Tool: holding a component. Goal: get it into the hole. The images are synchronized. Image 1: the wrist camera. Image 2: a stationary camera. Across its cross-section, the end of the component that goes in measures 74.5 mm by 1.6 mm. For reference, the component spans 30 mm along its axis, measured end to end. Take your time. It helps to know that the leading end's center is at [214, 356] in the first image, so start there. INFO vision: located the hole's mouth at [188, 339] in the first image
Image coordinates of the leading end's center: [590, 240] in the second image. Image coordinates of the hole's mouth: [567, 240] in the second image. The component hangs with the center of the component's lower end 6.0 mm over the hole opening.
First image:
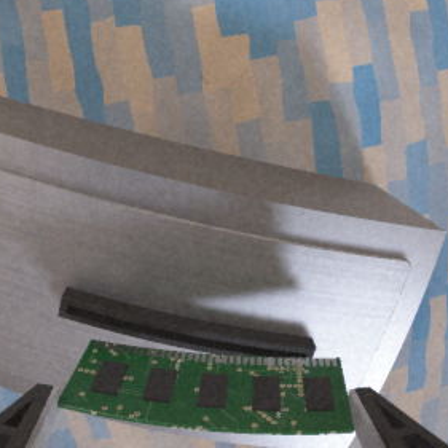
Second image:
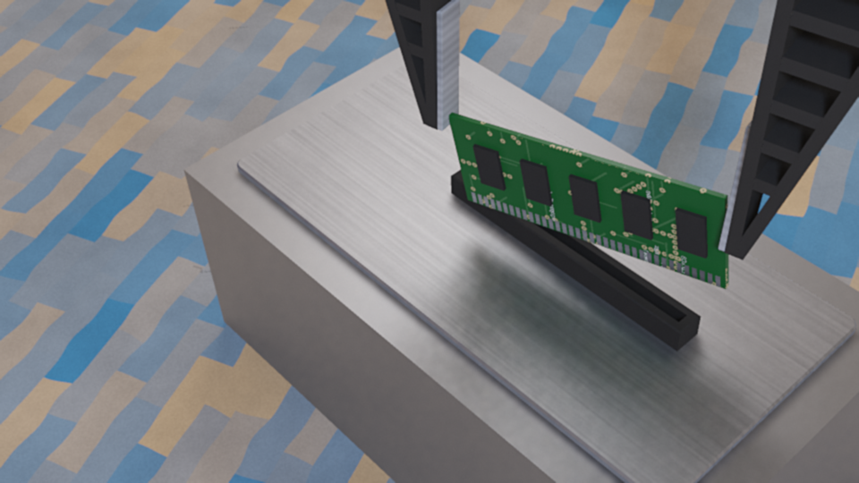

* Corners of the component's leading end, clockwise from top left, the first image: [96, 339], [334, 357], [333, 361], [96, 343]
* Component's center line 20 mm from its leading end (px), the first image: [206, 401]
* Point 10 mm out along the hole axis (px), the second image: [568, 212]
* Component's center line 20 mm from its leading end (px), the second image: [582, 183]
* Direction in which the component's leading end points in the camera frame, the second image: [0.19, 0.68, 0.70]
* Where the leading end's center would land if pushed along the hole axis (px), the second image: [588, 256]
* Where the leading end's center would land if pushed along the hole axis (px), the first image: [213, 345]
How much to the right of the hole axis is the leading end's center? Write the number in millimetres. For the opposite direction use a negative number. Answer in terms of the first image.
7.4
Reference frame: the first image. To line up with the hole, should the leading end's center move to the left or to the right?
Left
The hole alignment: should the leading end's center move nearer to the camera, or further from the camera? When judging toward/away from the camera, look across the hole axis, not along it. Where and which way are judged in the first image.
Nearer
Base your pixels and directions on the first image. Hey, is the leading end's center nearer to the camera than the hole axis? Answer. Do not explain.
No
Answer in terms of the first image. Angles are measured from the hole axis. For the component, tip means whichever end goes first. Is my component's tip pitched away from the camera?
No.
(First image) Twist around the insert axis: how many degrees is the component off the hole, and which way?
12°, counterclockwise
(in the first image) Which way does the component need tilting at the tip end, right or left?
Left
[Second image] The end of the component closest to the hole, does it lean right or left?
It leans right.
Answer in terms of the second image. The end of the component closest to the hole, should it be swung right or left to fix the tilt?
It should be swung left.
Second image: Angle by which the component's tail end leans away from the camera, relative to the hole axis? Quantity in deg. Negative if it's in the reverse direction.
-2
